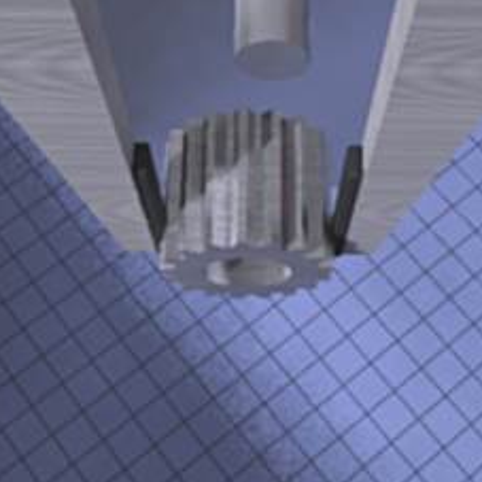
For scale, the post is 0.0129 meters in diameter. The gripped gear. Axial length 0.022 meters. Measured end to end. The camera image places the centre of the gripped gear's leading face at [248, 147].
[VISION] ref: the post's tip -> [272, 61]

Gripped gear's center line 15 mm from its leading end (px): [247, 231]
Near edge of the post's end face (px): [273, 40]
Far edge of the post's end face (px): [271, 80]
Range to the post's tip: 15.6 cm
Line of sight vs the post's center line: 59°
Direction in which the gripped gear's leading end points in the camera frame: [0.00, -0.92, 0.38]
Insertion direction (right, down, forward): [0.01, -0.93, 0.37]
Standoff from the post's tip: 15 mm
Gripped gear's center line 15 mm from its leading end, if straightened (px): [246, 231]
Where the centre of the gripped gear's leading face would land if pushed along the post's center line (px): [250, 70]
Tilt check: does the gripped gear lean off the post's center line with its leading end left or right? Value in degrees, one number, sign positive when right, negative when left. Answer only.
-1
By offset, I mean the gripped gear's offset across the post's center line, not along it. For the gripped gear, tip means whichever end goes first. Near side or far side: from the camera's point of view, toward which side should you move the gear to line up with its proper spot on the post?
Near side
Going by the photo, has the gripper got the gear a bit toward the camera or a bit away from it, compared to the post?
A bit away from the camera, 3 mm.
